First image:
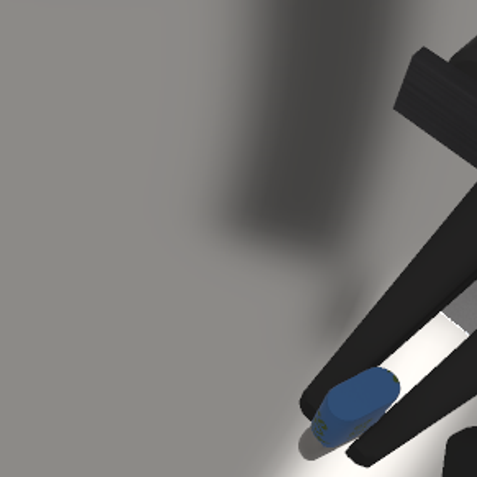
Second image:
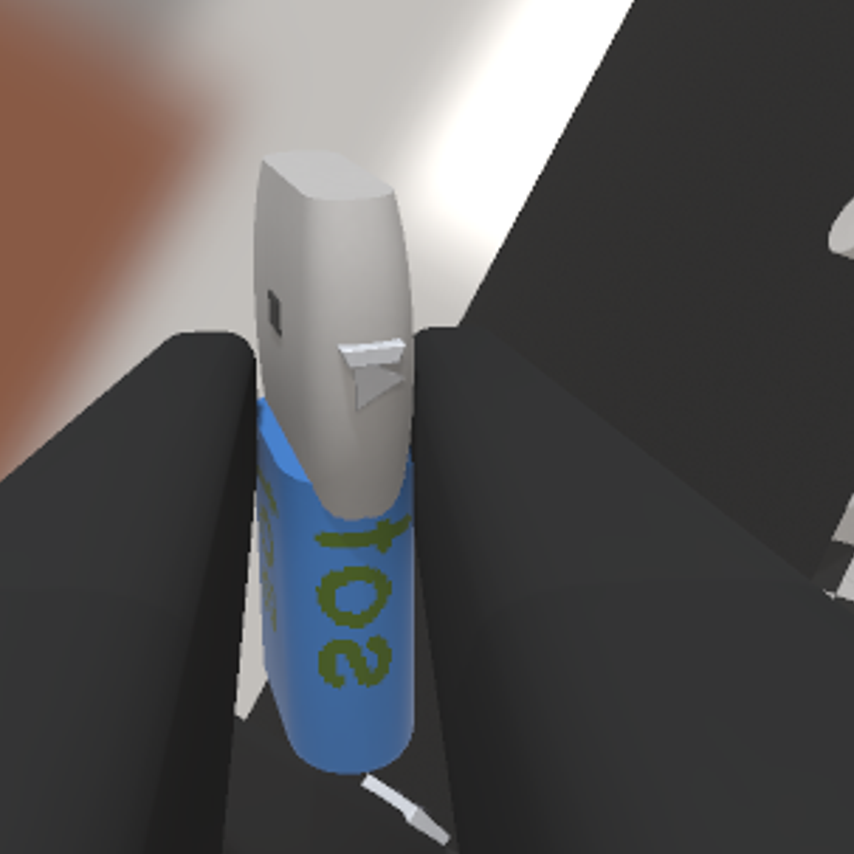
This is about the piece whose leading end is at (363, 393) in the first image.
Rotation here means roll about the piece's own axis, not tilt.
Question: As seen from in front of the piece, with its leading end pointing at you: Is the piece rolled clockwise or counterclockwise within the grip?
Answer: clockwise
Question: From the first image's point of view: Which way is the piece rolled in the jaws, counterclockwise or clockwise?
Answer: clockwise
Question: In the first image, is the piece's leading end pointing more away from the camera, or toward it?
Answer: toward
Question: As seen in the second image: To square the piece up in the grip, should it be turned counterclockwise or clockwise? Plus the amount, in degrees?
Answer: clockwise, 14°
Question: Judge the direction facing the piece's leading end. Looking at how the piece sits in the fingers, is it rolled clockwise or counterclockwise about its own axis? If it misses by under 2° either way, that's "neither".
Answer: clockwise
